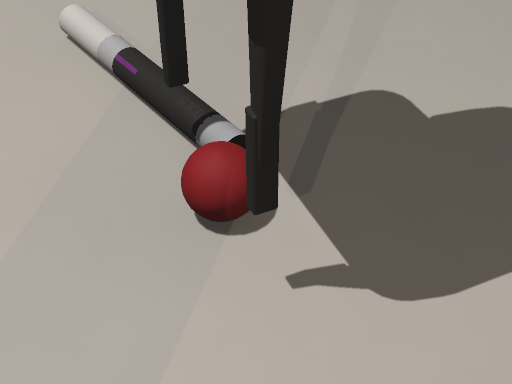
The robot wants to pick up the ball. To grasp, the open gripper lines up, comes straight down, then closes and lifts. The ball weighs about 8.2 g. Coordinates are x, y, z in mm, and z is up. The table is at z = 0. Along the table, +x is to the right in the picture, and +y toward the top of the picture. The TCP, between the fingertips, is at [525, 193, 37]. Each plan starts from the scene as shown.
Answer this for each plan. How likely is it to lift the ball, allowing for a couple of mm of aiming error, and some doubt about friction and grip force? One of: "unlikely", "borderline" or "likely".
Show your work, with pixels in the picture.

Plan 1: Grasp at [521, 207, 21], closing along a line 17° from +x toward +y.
Open fingertips: [112, 167] and [298, 133]
Their height above the table: 21 mm
Way in: clear.
The fingers overlap it by 5 mm from their tips.
They meet a corner or a slope.
That's too steep for friction to hold.
Answer: unlikely

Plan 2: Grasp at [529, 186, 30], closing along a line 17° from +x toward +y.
Open fingertips: [123, 185] and [323, 148]
Their height above the table: 30 mm
Way in: clear.
Between the pads: nothing. They close 2 mm short of it.
Answer: unlikely

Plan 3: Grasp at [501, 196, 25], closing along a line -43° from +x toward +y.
Open fingertips: [90, 119] and [221, 204]
Their height above the table: 25 mm
Way in: clear.
Between the pads: nothing. They close 3 mm to the side of it.
Answer: unlikely

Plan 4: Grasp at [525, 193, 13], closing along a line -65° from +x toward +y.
Open fingertips: [183, 136] and [258, 253]
Their height above the table: 13 mm
Way in: clear.
The fingers overlap it by 17 mm from their tips.
Width at the pads: 29 mm
Once gripped, the pads press on it head-on.
Weight: about 8.2 g
Center of mass: [221, 181], 2 mm horizontally from the middle of where it's gripped
The pads can hold that.
Answer: likely

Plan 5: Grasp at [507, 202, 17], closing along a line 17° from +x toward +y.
Open fingertips: [75, 184] and [264, 149]
Their height above the table: 17 mm
Way in: clear.
The fingers overlap it by 10 mm from their tips.
They only catch its edge, so the first finger pushes it aside.
Answer: unlikely
